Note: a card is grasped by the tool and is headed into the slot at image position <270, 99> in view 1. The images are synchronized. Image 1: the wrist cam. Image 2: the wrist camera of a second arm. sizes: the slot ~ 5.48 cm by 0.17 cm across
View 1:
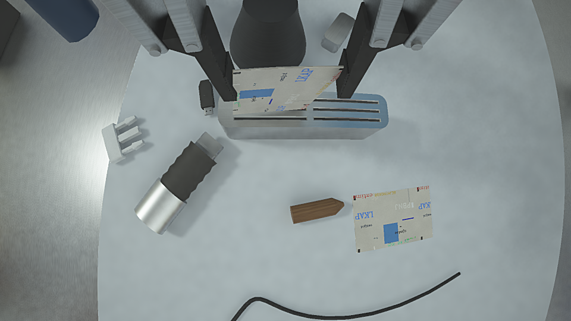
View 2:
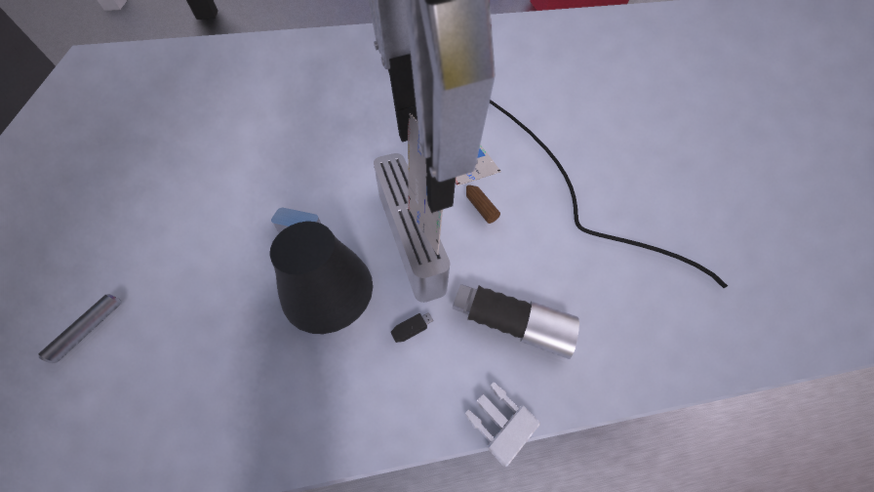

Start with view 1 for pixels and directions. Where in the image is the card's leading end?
(269, 111)
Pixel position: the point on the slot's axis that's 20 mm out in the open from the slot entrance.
(271, 89)
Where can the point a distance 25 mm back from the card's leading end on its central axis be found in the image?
(274, 102)
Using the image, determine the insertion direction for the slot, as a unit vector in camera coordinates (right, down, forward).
[-0.10, 0.14, 0.99]
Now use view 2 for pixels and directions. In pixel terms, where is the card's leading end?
(422, 230)
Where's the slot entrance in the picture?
(409, 235)
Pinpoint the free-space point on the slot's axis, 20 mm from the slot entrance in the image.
(408, 220)
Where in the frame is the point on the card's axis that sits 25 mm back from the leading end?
(423, 207)
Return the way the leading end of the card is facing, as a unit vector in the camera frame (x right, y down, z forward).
[-0.04, 0.64, 0.76]
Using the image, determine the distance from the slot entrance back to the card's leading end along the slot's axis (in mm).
3.8
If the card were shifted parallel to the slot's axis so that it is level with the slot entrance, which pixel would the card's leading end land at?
(422, 233)
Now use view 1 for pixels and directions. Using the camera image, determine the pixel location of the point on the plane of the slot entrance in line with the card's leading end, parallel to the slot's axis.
(269, 112)
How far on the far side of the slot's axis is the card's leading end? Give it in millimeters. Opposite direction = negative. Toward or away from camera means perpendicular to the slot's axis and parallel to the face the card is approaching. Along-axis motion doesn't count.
-10.9
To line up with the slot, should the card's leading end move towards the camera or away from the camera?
Away
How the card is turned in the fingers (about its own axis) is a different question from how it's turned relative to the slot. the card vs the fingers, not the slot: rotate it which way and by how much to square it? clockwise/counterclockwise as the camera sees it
clockwise, 5.5°
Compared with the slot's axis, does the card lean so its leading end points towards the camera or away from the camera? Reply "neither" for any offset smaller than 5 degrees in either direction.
neither
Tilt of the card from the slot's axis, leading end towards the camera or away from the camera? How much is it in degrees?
3.7 degrees away
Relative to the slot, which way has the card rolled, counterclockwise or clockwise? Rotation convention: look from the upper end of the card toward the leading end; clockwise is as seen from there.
Counterclockwise
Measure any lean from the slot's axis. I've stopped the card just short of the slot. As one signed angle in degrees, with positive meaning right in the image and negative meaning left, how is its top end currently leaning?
6.1°
